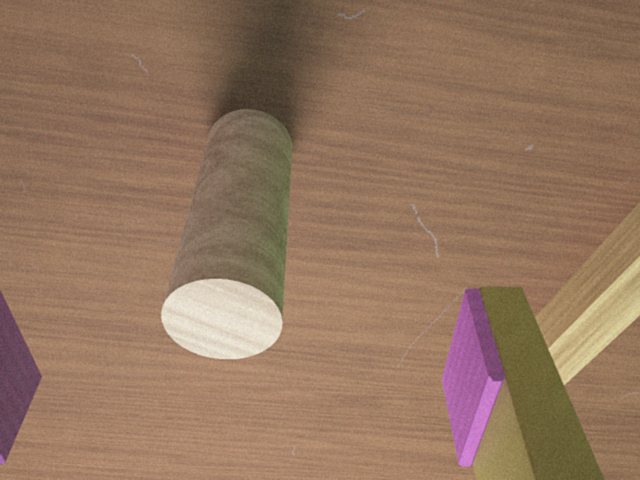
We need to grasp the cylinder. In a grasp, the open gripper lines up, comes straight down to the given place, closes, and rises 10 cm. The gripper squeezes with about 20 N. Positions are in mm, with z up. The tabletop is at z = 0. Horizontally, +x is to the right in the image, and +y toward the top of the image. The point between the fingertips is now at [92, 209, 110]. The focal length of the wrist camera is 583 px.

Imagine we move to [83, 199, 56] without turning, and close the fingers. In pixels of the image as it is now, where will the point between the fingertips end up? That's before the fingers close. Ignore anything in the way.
[228, 184]

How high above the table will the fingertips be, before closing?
56 mm

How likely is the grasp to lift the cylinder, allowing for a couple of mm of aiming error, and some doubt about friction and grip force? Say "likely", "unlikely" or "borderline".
unlikely

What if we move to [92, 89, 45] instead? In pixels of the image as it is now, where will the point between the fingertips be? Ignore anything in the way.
[285, 409]

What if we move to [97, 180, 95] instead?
[282, 369]

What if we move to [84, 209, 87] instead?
[205, 236]

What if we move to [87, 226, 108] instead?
[188, 240]
